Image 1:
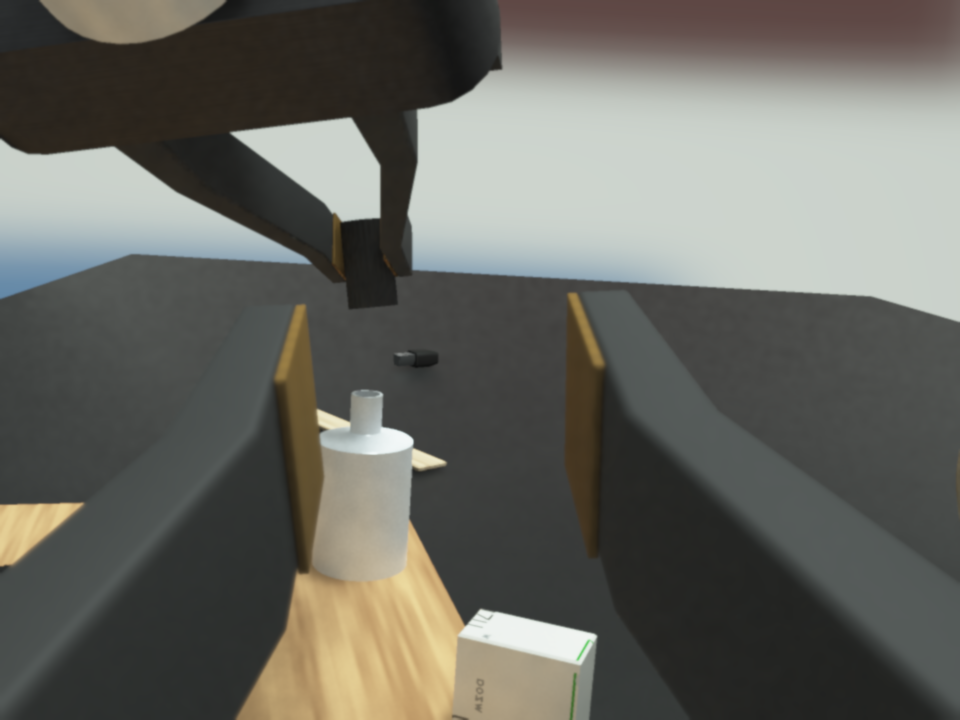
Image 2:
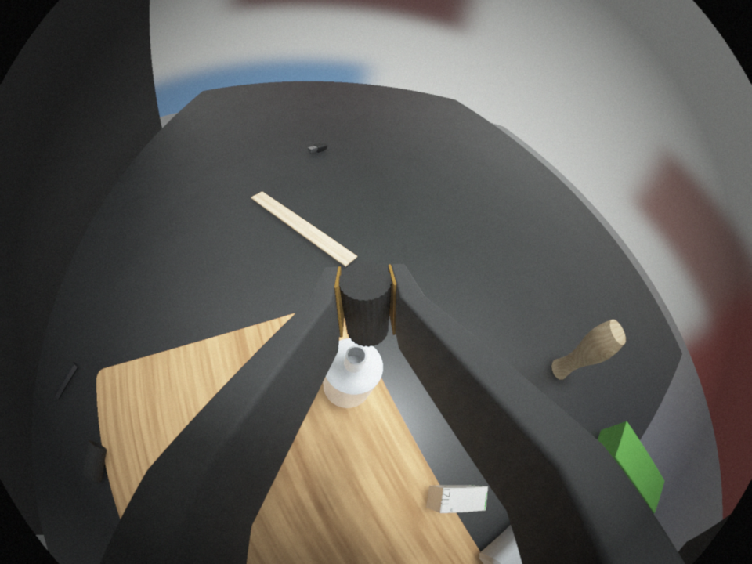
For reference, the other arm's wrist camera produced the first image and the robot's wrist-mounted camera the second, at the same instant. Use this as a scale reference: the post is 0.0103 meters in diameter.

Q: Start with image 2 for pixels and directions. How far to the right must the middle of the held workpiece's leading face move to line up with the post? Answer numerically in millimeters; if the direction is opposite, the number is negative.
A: -0.9

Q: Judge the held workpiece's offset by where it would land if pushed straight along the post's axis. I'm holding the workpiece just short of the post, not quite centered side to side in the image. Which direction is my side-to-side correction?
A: Leftward.

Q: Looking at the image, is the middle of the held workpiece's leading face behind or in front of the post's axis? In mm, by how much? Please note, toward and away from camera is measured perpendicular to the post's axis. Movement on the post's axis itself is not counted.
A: 0.0 mm
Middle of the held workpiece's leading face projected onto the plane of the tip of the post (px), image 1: (369, 394)
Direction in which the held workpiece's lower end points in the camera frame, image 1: [0.09, 0.99, 0.08]
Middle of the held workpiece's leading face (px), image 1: (373, 307)
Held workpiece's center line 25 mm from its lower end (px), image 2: (365, 285)
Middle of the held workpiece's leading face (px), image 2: (367, 328)
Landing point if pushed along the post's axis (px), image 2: (358, 355)
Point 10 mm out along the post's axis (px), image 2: (359, 347)
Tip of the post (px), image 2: (356, 354)
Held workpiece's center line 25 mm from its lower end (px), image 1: (365, 229)
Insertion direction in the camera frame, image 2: [-0.18, 0.60, 0.78]

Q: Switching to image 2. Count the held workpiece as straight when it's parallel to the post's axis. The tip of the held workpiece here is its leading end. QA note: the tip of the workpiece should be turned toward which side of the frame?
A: Left
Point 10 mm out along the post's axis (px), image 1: (368, 363)
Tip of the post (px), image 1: (367, 393)

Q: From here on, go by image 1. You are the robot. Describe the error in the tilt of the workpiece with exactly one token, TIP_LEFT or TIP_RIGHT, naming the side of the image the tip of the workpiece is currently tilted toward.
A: TIP_RIGHT

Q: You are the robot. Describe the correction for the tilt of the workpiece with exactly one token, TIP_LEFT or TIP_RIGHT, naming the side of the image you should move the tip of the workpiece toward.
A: TIP_LEFT
